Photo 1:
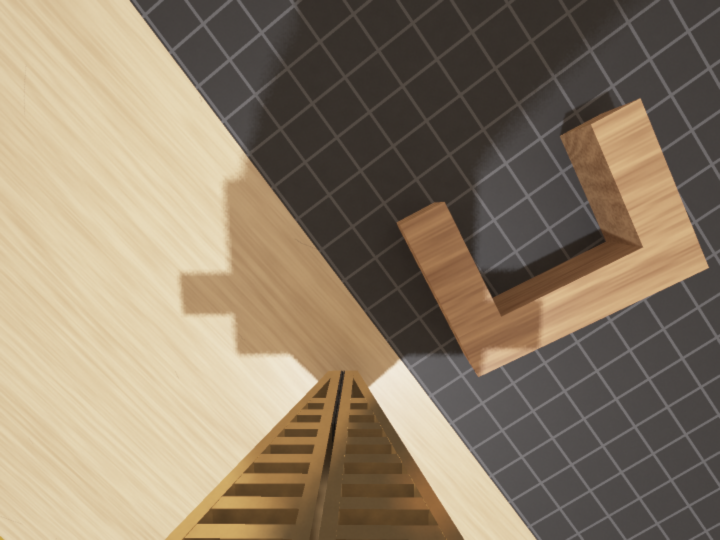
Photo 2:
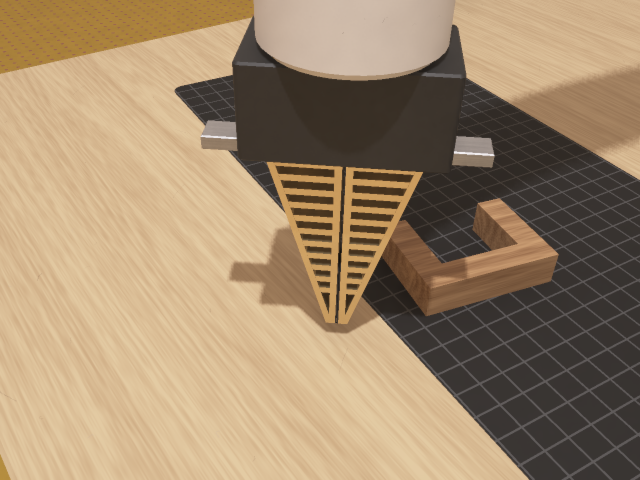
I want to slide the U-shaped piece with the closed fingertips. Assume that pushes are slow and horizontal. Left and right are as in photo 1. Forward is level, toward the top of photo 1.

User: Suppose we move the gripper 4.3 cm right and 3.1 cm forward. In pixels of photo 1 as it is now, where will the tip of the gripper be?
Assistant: (474, 306)

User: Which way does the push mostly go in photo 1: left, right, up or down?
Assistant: right

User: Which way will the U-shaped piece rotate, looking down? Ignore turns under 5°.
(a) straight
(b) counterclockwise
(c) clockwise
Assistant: a

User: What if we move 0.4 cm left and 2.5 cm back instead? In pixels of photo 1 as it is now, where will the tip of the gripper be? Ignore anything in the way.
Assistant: (333, 461)

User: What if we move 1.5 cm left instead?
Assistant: (300, 392)
